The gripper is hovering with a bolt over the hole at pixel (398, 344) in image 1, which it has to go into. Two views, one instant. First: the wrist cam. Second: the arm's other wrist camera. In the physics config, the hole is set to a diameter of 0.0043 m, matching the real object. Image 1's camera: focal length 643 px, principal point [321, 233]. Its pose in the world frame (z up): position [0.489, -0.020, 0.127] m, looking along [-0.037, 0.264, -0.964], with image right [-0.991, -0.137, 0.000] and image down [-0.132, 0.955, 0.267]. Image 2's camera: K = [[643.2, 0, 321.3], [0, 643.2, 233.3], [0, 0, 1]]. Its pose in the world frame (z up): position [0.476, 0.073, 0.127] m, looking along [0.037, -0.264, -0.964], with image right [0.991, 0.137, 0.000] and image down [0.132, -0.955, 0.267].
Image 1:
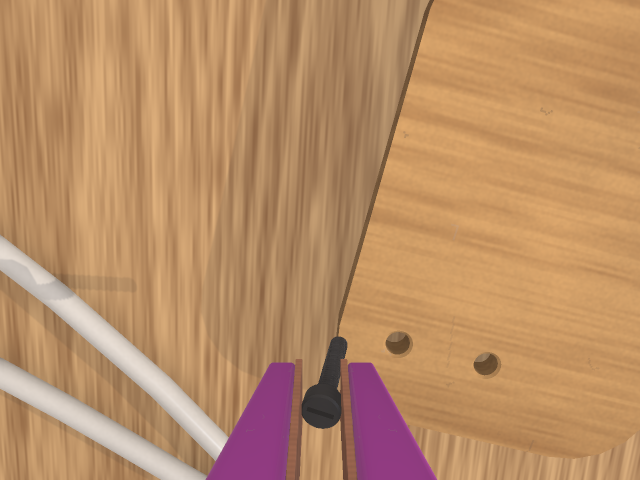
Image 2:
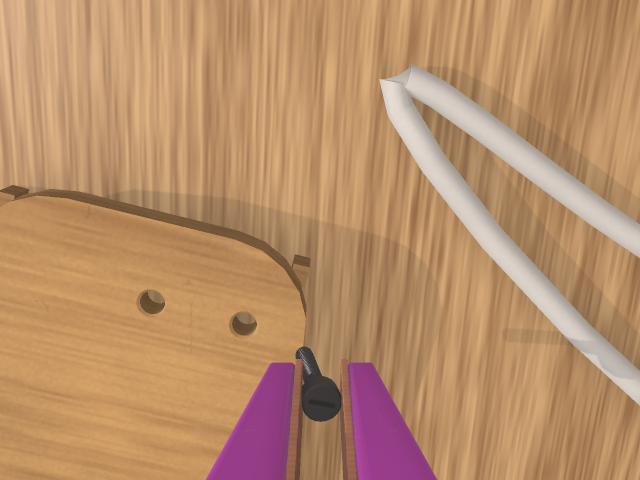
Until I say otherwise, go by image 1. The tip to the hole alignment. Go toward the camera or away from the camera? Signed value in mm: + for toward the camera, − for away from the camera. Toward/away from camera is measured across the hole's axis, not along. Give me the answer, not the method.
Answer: -4.6
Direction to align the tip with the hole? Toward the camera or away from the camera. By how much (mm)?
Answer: 4.6 mm away
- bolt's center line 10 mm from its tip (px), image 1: [330, 377]
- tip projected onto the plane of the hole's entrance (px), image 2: [304, 340]
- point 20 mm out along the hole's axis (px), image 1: [413, 403]
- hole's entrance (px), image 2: [244, 325]
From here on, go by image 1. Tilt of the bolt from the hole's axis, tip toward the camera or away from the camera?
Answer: toward
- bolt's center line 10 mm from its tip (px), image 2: [312, 378]
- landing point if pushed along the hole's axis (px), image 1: [338, 329]
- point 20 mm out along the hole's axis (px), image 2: [228, 381]
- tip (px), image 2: [303, 354]
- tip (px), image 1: [339, 343]
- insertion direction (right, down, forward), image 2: [0.00, -0.27, 0.96]
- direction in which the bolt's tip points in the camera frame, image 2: [-0.16, -0.17, 0.97]
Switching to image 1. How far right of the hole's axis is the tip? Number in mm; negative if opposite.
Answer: -9.9
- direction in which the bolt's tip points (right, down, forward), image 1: [0.16, -0.35, 0.92]
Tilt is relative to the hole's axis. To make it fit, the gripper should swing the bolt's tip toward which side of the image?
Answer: Left
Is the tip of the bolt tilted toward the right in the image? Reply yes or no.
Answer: yes
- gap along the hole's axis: 5.6 mm
